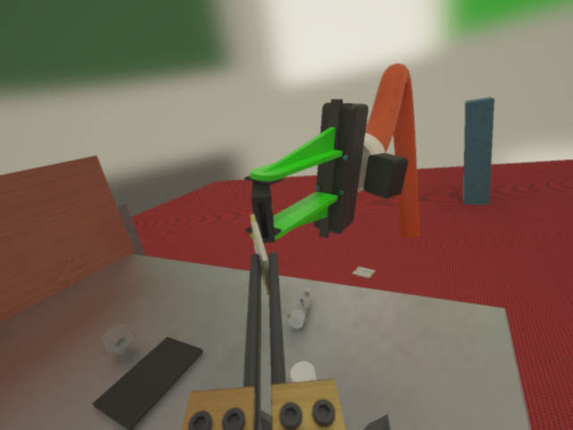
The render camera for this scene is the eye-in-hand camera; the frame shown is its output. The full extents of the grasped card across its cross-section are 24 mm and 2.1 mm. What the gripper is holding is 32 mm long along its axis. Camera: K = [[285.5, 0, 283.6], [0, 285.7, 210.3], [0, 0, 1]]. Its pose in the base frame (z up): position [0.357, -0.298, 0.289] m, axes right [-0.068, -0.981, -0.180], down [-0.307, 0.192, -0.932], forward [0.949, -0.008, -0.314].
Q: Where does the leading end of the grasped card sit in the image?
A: (254, 231)
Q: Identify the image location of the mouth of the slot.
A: (263, 221)
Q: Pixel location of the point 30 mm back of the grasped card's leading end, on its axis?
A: (266, 275)
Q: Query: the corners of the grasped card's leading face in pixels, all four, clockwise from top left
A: (250, 214), (254, 213), (258, 247), (254, 248)
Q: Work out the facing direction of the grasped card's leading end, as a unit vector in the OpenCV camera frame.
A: [-0.26, -0.59, 0.76]
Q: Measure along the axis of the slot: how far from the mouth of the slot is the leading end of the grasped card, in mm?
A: 17.9 mm
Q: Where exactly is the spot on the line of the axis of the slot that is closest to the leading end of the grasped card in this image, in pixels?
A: (263, 239)
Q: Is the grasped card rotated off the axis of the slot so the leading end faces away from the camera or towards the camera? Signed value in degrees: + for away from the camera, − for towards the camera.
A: -6
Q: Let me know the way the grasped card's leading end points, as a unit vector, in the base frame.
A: [0.92, 0.13, 0.36]
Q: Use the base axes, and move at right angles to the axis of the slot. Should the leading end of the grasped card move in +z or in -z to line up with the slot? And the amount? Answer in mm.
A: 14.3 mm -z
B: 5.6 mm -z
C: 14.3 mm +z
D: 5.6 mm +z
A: B
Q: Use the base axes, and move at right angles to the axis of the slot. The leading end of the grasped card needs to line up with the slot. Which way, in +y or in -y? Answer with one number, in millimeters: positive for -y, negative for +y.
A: 3.9
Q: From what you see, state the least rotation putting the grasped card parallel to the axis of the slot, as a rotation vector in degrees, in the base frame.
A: [3, 9, -10]
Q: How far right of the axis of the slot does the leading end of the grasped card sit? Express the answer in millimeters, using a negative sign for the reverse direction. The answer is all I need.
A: -5.1
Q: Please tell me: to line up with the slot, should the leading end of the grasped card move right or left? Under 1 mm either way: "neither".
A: Right
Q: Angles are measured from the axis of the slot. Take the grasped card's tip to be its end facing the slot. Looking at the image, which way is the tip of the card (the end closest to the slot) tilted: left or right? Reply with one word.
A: left
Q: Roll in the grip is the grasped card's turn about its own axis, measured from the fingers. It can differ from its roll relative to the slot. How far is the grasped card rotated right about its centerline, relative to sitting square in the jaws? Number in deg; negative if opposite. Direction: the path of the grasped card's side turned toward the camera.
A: 1
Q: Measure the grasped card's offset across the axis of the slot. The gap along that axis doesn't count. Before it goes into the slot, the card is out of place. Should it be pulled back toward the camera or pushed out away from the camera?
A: Pushed out
